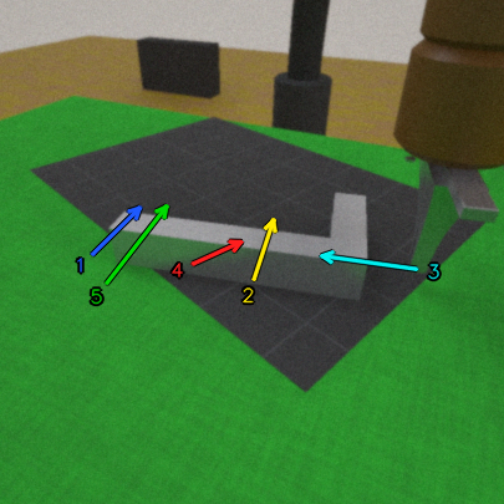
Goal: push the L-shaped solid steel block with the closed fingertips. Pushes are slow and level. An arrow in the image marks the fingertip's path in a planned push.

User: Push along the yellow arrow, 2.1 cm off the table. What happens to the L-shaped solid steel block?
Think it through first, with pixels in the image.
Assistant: The push goes from (254, 279) to (273, 220).
In the image, it goes mostly up.
The center of mass is at (267, 247). Projected to the push's height, it's at (267, 237).
The push's line passes through the center of mass.
Pushing up, through the center of mass, slides it with almost no turn.
Answer: It slides along with almost no turn.
